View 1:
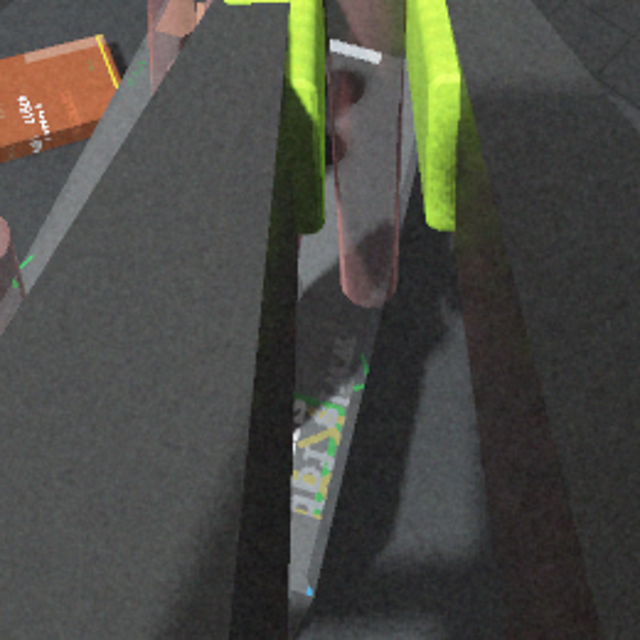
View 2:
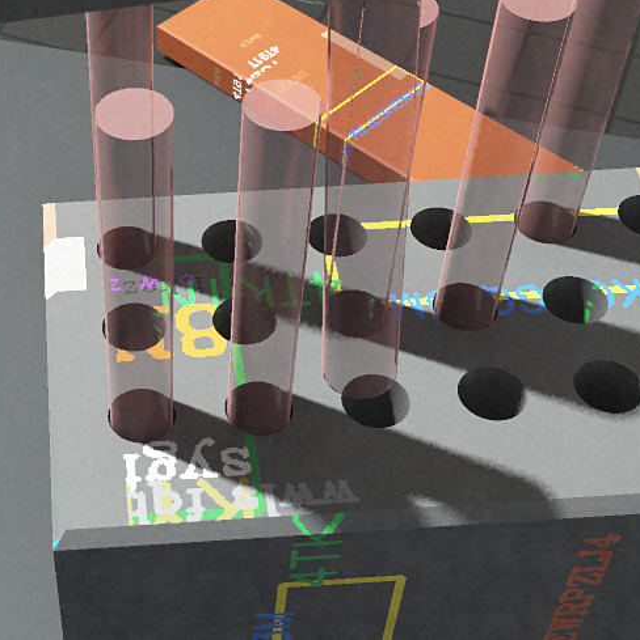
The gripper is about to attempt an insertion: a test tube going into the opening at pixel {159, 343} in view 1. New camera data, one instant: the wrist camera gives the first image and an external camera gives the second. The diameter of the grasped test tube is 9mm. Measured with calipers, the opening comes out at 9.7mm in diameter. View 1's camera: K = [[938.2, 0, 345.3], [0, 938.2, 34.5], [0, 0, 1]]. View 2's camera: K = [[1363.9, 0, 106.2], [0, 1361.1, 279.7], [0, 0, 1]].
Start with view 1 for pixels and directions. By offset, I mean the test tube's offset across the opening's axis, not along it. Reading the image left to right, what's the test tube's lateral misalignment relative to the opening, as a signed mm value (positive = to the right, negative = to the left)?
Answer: +33.2 mm
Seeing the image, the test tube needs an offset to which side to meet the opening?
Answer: The left
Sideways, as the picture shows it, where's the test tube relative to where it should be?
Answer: Too far right
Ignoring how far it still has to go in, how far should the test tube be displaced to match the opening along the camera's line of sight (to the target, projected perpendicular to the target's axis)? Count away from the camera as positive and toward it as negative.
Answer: -3.4 mm
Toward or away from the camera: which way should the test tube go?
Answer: Toward the camera
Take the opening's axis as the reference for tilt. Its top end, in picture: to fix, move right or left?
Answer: right
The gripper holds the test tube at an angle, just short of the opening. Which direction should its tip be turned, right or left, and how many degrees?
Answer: Left, 9 degrees
